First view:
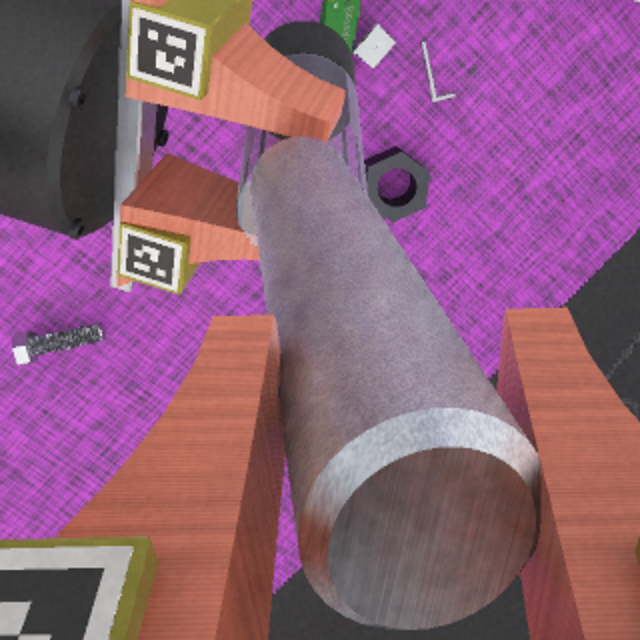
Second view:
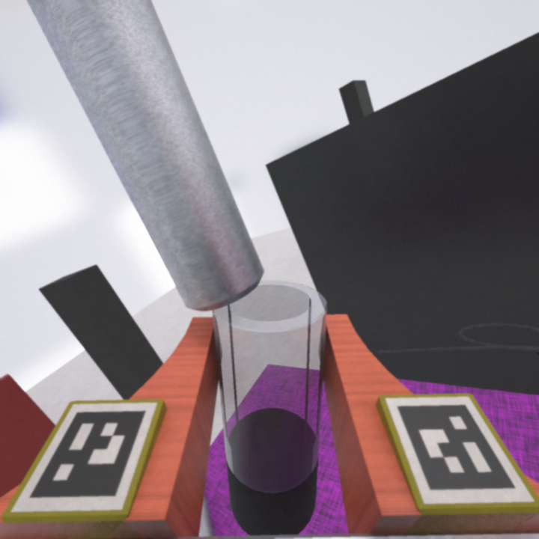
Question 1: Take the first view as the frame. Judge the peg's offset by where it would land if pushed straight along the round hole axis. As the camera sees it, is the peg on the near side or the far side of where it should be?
the near side
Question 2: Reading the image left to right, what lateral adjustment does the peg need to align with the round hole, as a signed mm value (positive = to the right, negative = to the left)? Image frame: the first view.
+0.7 mm
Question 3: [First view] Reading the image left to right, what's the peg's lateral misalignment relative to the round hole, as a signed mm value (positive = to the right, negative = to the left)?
-0.7 mm
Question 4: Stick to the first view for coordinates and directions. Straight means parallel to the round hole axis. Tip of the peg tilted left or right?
Left
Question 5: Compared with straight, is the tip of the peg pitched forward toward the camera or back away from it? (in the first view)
The tip is pitched back away from the camera.
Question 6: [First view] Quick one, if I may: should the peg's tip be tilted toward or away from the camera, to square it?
Toward
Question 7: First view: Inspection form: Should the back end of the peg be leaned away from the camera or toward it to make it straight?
The back end should be leaned 20.0° away from the camera.
